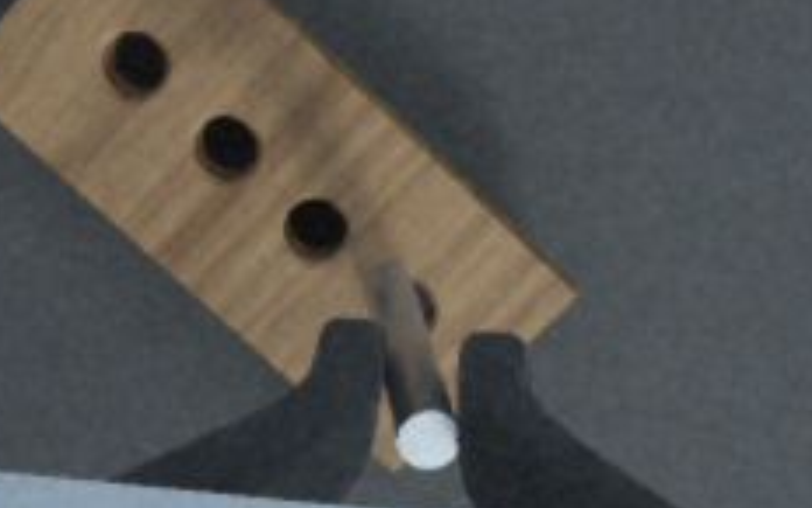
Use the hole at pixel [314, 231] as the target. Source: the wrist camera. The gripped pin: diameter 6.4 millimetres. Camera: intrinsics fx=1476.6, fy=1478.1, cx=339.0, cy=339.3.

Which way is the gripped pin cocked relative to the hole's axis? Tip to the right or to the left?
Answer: Left

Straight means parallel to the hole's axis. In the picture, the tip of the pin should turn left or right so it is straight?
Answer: right

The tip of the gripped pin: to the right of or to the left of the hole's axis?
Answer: Right

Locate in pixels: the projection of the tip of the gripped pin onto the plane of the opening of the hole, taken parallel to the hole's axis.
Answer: [387, 283]

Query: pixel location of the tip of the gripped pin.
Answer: [386, 284]

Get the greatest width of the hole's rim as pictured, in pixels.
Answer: 64

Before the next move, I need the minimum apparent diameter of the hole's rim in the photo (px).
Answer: 62

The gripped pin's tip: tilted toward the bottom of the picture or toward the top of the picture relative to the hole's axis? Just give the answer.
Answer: Up

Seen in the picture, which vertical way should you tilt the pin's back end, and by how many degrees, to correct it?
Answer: Up, 6°

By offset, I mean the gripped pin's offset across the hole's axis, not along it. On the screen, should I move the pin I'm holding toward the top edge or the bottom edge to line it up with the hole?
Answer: top

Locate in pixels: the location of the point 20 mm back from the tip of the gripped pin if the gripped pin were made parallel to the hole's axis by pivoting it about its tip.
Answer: [378, 331]

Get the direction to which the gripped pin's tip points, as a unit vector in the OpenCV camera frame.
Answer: [-0.07, -0.39, 0.92]

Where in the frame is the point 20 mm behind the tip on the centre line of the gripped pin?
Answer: [403, 346]
